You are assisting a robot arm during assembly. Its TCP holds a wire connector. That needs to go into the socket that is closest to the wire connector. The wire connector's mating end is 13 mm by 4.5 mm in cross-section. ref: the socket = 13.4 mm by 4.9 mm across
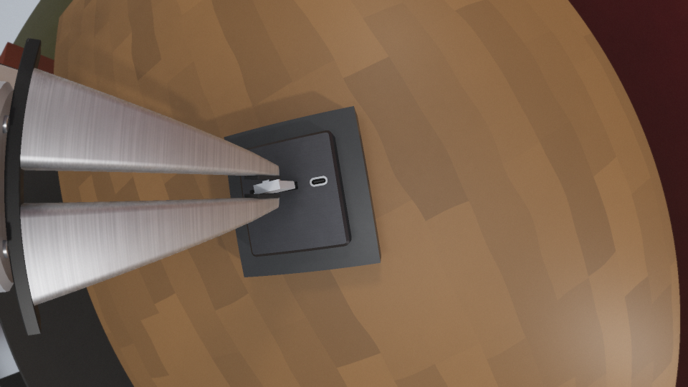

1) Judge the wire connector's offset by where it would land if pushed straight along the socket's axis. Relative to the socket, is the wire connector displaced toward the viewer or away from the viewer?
Toward the viewer
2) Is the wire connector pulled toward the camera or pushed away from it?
pulled
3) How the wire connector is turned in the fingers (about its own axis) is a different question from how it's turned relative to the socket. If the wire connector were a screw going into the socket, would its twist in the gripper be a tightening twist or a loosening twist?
It would be a loosening twist of 12 degrees.
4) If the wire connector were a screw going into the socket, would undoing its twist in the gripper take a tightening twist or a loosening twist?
It would take a tightening twist of 12 degrees.
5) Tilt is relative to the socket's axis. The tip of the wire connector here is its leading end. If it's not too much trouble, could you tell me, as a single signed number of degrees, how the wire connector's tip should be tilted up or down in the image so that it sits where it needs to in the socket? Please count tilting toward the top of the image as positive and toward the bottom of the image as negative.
-2°
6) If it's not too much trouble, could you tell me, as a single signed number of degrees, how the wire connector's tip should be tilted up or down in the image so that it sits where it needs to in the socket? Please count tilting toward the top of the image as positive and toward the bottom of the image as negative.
-2°
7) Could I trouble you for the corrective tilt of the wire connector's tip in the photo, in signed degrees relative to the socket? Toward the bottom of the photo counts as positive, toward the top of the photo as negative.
+2°
